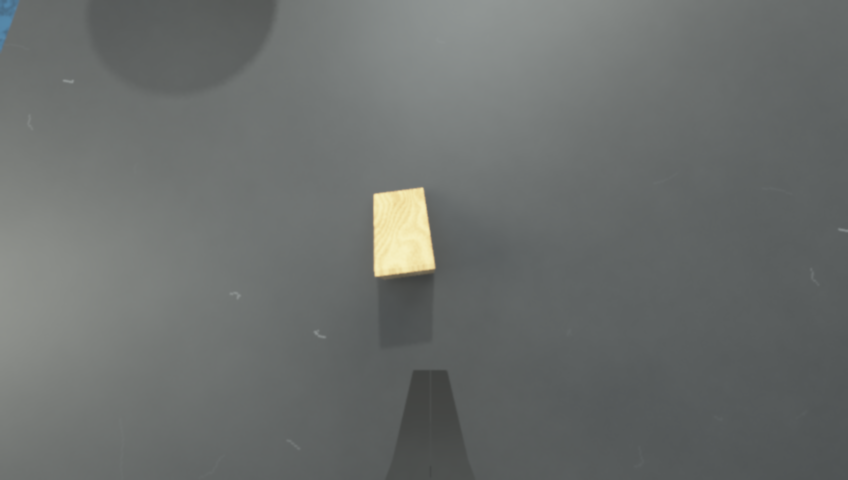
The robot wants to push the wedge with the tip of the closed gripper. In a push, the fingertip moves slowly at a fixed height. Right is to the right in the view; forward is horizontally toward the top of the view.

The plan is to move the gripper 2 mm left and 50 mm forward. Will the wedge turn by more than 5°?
Yes

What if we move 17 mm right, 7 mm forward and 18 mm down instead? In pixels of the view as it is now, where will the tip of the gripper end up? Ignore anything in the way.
(470, 349)

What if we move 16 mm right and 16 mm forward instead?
(471, 331)

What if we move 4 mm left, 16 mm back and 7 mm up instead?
(419, 427)

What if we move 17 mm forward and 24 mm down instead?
(430, 324)

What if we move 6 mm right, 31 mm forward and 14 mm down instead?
(445, 291)
